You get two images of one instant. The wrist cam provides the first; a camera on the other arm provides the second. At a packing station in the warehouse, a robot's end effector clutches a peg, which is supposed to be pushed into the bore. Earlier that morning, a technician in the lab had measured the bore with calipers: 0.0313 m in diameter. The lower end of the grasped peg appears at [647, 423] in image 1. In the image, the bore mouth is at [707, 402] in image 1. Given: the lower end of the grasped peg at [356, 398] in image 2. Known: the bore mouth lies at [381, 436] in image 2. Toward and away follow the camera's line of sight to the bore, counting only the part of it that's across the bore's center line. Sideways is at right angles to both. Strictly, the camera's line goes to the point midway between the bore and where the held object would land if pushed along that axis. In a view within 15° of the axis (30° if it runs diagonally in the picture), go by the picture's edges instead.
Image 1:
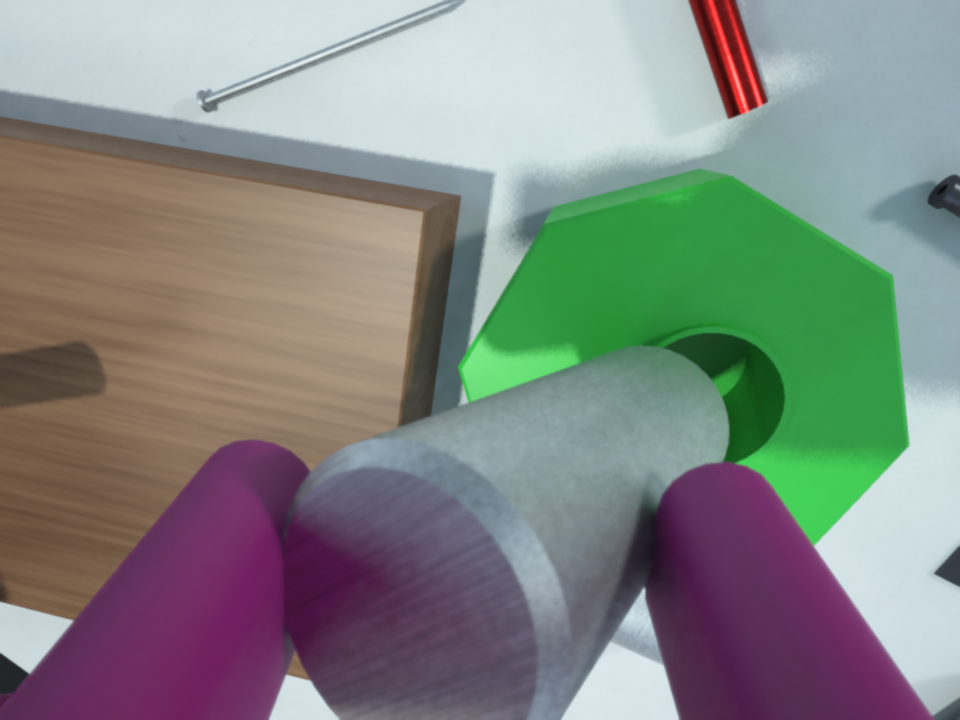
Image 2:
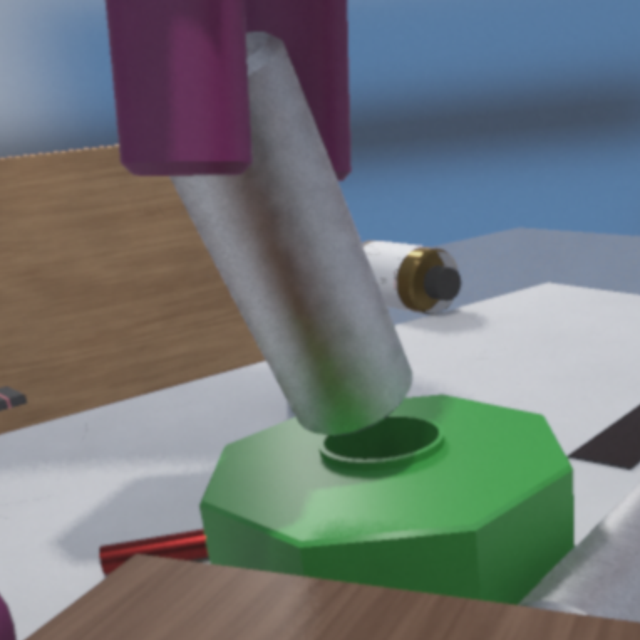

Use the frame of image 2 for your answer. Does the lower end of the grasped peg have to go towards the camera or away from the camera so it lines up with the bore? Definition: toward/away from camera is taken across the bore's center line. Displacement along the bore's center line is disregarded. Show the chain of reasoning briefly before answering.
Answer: Image 2: tip at [356, 398], bore at [381, 436]
Image 1: tip at [647, 423], bore at [707, 402]
Let g be the gap along the axis, d the offset away from image 2's camera, and s the offset to the right in image 2
s ≈ -5.3 mm
In image 2 it looks 10.0 mm out along the axis: 0.93 g + 0.36 d = 10.0
In image 1 it looks -11.9 mm across the axis (right is positive): 0.99 d - 0.17 s = -11.9
Solving: g = 15.8 mm, d = -12.9 mm
Answer: Away
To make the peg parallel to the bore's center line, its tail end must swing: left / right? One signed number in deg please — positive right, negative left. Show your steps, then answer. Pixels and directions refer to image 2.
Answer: Tip at [356, 398]
50 mm back along its center line: [273, 217]
If it were straight, that would be at [331, 188]
The difference has a component of 58.2 px left
At about 4.59 px/mm, that's 58.2 / 4.59 = 12.7 mm
Its tail end leans asin(12.7 / 50) = 15° that way, so its tip points right
Answer: +15
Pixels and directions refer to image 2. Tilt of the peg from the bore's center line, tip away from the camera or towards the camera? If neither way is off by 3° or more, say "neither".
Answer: Away
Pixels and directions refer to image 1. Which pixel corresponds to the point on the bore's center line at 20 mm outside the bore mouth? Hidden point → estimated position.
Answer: [725, 442]
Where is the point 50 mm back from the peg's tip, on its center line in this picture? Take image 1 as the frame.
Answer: [545, 502]
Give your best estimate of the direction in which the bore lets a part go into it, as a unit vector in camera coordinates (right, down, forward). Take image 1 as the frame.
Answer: [0.16, -0.31, 0.94]
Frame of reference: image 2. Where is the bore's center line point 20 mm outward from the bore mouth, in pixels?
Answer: [373, 365]
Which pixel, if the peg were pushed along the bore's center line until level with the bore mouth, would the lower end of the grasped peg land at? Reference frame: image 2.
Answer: [363, 457]
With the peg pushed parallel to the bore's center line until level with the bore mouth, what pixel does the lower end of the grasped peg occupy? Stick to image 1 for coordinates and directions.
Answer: [641, 394]
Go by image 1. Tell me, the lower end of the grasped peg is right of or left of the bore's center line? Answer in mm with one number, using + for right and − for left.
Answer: -12.6
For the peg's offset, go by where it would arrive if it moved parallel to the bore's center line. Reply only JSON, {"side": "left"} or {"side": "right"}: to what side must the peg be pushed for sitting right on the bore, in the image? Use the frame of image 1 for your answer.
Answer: {"side": "right"}
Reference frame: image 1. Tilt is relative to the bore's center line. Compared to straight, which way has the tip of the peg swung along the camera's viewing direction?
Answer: Away from the camera
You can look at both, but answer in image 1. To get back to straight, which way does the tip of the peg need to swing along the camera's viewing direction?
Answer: Toward the camera
